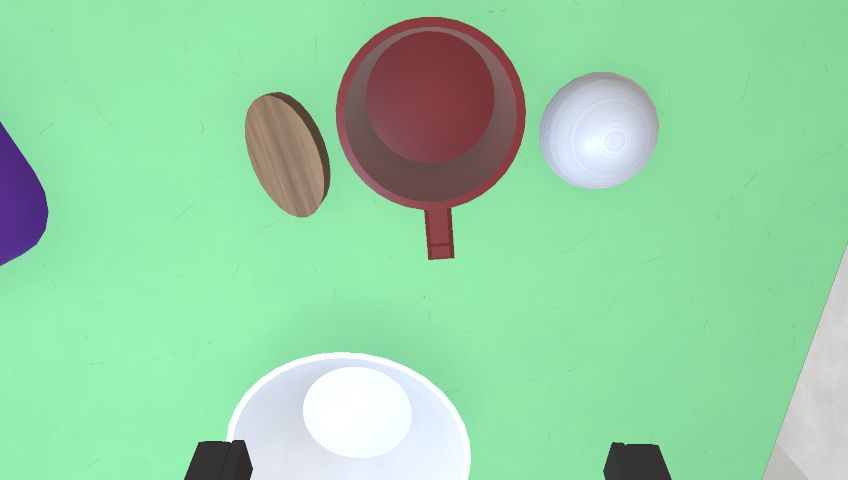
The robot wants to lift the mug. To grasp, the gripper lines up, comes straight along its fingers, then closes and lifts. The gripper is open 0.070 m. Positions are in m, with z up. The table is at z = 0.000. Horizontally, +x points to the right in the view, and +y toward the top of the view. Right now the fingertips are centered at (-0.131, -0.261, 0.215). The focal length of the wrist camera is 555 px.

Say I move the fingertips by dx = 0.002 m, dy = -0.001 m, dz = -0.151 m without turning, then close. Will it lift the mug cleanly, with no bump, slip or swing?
Yes.

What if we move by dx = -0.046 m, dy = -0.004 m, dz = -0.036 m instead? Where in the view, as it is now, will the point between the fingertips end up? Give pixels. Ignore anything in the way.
(250, 367)

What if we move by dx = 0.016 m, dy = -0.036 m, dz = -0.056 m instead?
(478, 424)

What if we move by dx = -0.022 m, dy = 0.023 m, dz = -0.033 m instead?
(337, 280)

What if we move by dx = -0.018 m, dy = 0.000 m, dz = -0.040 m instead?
(360, 349)
